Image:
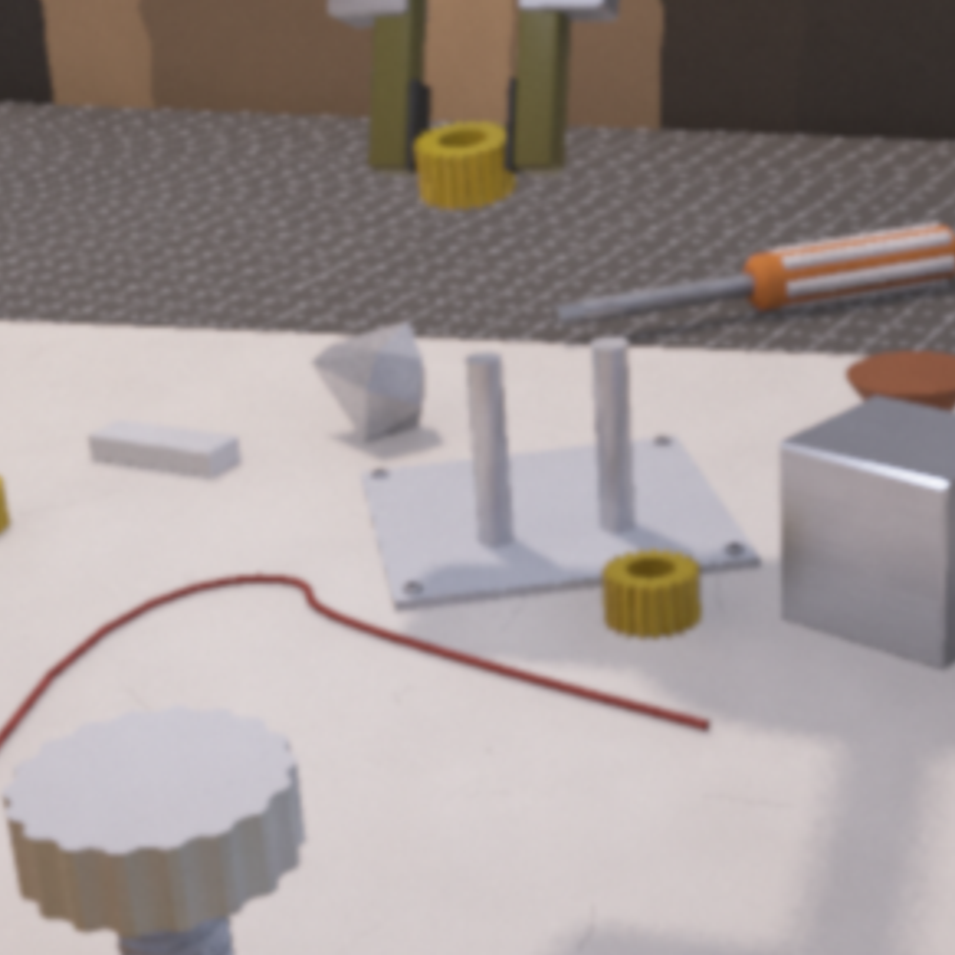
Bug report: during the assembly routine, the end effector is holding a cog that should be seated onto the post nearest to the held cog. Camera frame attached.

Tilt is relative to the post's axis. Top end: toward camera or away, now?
toward

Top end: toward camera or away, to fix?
away
